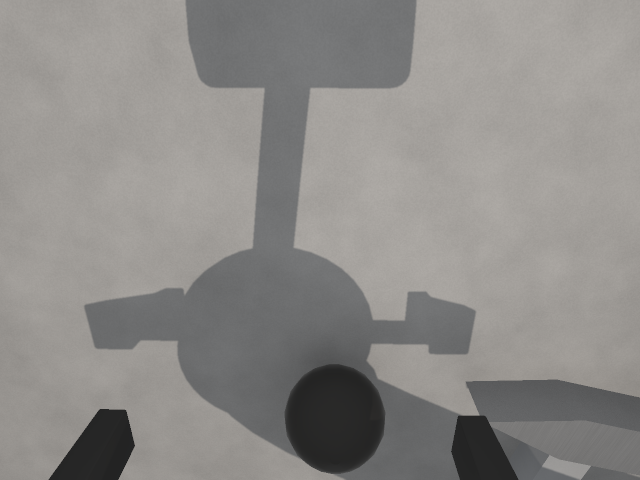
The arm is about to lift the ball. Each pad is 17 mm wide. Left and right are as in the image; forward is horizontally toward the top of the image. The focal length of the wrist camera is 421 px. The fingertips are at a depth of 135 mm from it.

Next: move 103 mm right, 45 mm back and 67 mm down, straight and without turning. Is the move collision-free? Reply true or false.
false

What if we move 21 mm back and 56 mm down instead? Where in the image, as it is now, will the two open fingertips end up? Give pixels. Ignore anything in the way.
(190, 364) and (415, 367)

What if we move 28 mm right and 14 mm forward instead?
(211, 396) and (551, 402)

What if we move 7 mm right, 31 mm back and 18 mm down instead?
(183, 448) and (449, 453)

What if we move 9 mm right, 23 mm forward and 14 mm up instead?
(125, 407) and (512, 414)

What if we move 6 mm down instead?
(137, 415) and (449, 420)
